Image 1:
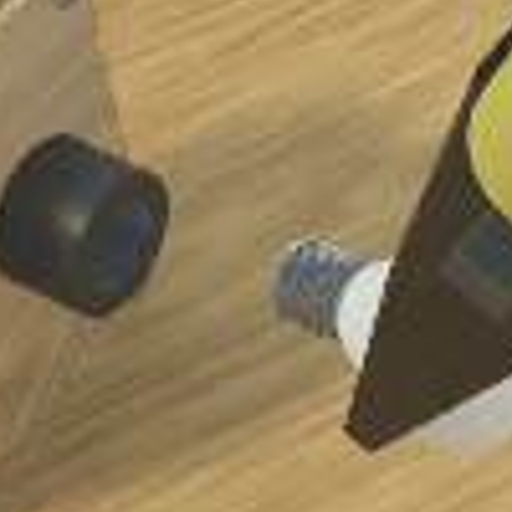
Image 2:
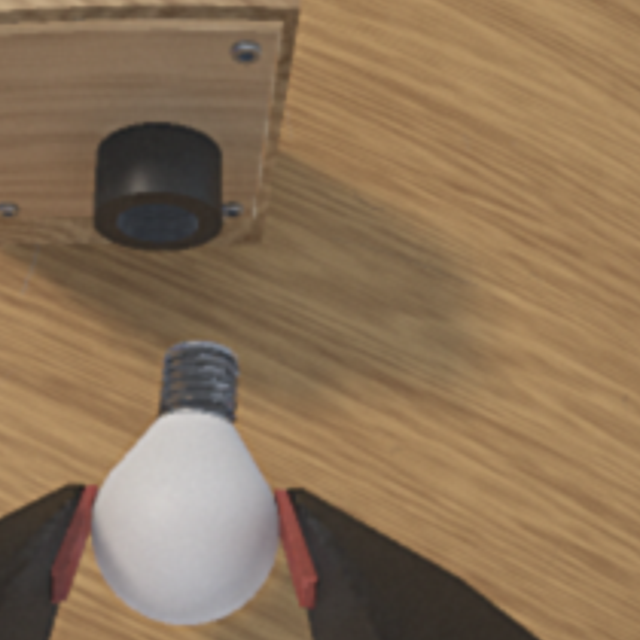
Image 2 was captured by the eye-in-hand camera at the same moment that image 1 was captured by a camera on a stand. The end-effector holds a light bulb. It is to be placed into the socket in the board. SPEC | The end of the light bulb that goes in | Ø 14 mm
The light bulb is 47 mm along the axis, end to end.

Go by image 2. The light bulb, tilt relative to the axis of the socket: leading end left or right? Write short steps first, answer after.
Leading end at [202, 358]
30 mm back along its center line: [186, 519]
If it were straight, that would be at [199, 526]
The difference has a component of 13.8 px left
At about 5.99 px/mm, that's 13.8 / 5.99 = 2.3 mm
Its back end leans asin(2.3 / 30) = 4° that way, so its leading end points right
Final answer: Right
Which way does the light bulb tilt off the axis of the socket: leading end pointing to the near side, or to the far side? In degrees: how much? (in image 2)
Far side, 9°
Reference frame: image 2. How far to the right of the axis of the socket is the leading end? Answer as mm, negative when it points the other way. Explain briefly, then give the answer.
Leading end at [202, 358], socket at [157, 223]
Gap along the axis ≈ 26.8 mm
Pushed straight in, it lands at [203, 224]
Its miss has a component of 45.4 px right
Scale that way ≈ 5.34 px/mm
Offset = 45.4 / 5.34 = 8.5 mm
Final answer: 8.5
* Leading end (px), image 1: [298, 277]
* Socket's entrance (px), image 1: [120, 245]
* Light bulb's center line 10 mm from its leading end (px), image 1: [348, 298]
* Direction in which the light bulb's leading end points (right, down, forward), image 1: [-0.85, -0.37, 0.38]
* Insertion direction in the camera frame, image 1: [-0.89, -0.41, 0.20]
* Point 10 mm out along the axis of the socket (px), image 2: [156, 271]
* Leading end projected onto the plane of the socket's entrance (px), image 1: [153, 210]
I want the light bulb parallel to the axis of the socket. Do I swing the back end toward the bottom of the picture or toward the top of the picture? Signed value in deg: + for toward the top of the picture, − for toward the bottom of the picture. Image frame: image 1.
-2
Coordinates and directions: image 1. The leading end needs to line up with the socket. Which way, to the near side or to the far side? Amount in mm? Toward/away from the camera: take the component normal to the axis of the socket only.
Near side, 4.7 mm
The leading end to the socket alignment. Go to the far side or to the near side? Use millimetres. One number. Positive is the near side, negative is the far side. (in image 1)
4.7
